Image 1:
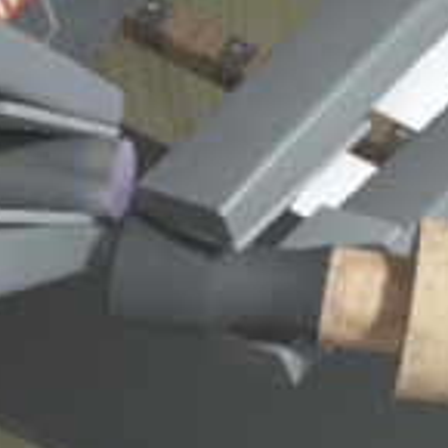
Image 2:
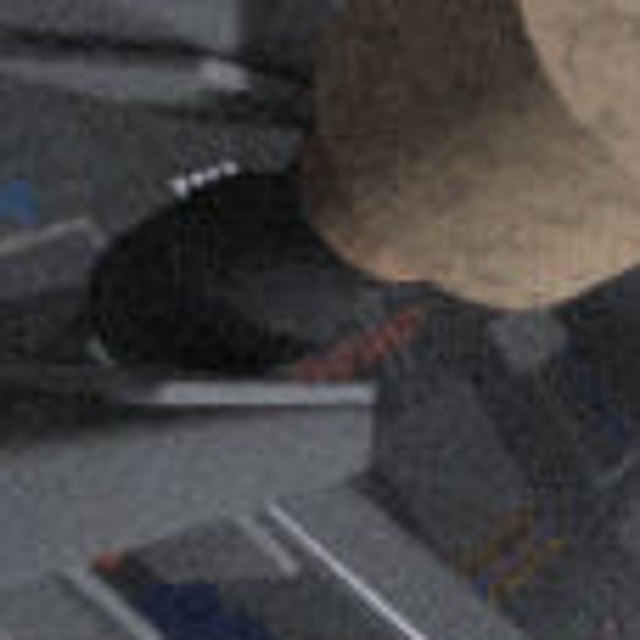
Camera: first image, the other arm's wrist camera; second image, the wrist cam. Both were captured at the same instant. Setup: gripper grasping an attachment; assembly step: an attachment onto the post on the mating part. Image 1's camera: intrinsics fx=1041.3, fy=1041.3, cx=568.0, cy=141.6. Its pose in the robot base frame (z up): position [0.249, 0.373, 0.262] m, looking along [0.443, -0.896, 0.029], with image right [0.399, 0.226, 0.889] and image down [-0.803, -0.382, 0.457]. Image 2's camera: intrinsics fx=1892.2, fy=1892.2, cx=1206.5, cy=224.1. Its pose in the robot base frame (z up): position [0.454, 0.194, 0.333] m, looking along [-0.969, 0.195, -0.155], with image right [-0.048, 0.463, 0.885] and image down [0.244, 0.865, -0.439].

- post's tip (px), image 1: (122,179)
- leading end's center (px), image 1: (123,266)
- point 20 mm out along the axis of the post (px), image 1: (245,191)
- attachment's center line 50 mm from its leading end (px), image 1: (420,306)
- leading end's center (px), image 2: (183,312)
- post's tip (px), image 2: (84,428)
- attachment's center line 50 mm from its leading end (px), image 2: (502,127)
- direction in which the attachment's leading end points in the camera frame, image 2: [-0.81, 0.34, 0.48]
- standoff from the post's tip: 1.7 mm
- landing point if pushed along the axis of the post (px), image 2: (173,316)
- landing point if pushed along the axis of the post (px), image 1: (112,265)

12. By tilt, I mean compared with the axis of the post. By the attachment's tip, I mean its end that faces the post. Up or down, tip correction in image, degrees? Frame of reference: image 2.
Up 4°

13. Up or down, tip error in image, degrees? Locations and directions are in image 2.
Down 4°

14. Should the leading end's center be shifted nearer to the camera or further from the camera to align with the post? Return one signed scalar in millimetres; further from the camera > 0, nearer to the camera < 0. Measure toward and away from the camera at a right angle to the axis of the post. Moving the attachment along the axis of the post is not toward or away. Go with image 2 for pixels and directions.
-13.0

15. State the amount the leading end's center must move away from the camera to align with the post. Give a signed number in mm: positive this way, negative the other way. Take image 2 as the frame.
-13.0

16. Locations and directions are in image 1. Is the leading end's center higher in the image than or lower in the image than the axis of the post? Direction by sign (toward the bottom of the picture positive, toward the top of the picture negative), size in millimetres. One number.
14.6

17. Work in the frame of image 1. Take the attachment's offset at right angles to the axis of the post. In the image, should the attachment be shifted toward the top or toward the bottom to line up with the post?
Toward the top
